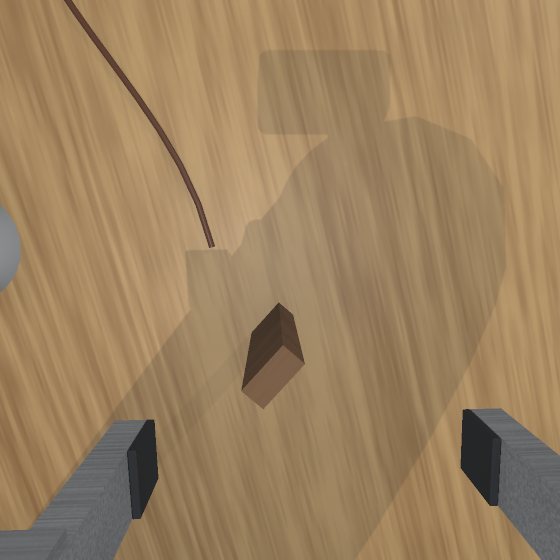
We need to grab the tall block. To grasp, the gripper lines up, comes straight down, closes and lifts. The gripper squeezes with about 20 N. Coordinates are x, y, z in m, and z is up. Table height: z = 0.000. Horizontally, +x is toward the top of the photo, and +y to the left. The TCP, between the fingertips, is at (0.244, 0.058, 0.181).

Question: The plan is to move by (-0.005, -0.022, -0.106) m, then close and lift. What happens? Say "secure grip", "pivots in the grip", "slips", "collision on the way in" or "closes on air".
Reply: collision on the way in

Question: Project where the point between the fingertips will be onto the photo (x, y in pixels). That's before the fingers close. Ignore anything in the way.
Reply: (331, 351)

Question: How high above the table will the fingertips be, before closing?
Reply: 0.075 m
